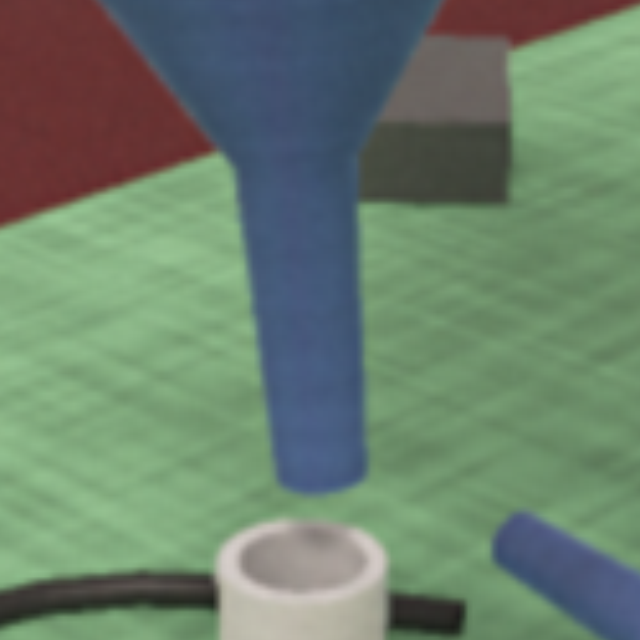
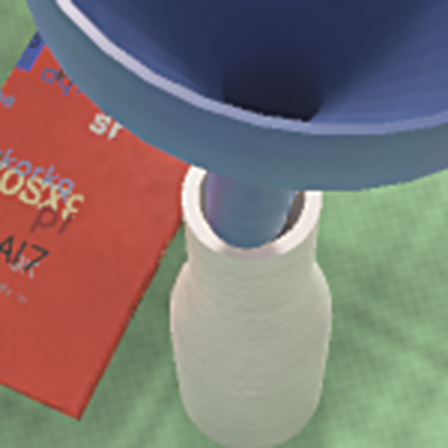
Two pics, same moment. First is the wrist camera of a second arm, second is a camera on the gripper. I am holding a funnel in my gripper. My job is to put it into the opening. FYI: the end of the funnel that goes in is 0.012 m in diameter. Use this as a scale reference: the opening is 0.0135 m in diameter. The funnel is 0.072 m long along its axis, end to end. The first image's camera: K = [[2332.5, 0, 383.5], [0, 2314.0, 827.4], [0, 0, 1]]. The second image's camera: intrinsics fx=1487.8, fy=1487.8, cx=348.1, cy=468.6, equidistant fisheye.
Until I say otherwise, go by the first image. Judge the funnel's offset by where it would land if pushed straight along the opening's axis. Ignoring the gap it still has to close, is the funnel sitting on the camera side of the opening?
No

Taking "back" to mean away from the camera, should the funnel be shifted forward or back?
forward

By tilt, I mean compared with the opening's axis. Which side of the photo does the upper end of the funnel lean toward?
The left.

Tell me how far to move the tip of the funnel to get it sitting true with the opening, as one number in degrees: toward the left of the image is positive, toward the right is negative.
4°

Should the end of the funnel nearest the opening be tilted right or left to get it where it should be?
left

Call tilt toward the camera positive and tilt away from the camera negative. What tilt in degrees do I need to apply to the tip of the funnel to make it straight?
-3°

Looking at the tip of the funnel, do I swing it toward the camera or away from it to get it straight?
Away

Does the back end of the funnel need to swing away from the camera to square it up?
No

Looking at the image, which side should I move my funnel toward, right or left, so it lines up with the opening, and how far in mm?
Left, 2 mm

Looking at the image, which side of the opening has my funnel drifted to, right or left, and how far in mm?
Right, 2 mm
